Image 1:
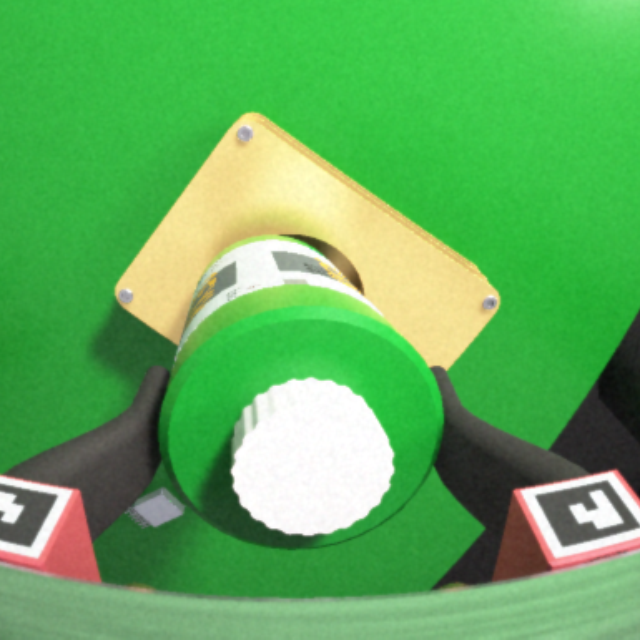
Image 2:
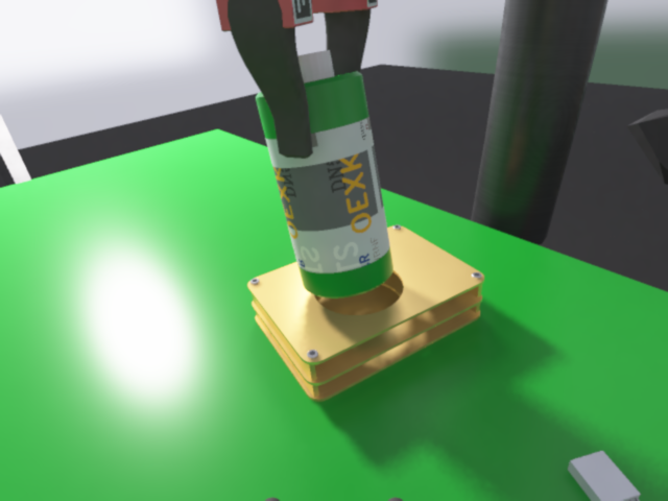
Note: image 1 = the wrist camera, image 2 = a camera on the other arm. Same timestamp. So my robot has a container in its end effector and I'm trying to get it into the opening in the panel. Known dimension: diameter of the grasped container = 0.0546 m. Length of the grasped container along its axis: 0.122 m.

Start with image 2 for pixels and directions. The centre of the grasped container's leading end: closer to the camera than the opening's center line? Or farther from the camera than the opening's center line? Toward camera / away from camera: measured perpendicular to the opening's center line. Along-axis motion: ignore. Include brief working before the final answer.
Image 2: leading end at [348, 276], opening at [358, 286]
Image 1: leading end at [269, 308], opening at [290, 303]
Let g be the gap along the axis, d the offset away from image 2's camera, and s the offset to the right in image 2
s ≈ -5.5 mm
In image 2 it looks 5.8 mm out along the axis: 0.81 g + 0.59 d + 0.01 s = 5.8
In image 1 it looks -7.4 mm across the axis (right is positive): 0.91 d + 0.42 s = -7.4
Solving: g = 11.3 mm, d = -5.6 mm
So: Closer

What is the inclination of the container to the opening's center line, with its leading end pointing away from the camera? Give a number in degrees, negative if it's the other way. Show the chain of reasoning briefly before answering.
Leading end at [348, 276]
50 mm back along its center line: [331, 196]
If it were straight, that would be at [342, 200]
The difference has a component of 6.2 px farther from the camera
At about 0.77 px/mm, that's 6.2 / 0.77 = 8.1 mm
Its tail end leans asin(8.1 / 50) = 9° that way, so its leading end points closer to the camera
So: -9

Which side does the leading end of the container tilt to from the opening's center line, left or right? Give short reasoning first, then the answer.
Leading end at [348, 276]
50 mm back along its center line: [331, 196]
If it were straight, that would be at [342, 200]
The difference has a component of 10.7 px left
At about 1.84 px/mm, that's 10.7 / 1.84 = 5.8 mm
Its tail end leans asin(5.8 / 50) = 7° that way, so its leading end points right
So: Right
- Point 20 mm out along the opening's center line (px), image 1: [290, 326]
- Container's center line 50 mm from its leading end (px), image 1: [280, 350]
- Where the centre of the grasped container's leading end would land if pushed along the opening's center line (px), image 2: [349, 292]
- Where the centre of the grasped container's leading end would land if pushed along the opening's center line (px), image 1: [270, 296]

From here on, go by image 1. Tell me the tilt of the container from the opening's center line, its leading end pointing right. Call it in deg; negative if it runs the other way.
-5

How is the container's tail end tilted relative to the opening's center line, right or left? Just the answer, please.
Right

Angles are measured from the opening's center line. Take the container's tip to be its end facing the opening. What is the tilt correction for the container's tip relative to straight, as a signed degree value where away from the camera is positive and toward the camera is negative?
-10°

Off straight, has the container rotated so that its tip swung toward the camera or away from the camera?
Away from the camera
